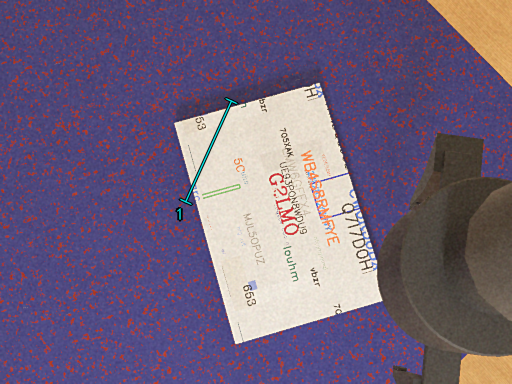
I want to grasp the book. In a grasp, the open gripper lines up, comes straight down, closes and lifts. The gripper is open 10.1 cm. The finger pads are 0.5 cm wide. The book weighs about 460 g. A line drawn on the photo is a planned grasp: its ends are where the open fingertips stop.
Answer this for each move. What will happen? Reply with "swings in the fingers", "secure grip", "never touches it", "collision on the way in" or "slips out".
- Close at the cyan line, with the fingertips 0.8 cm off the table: slips out
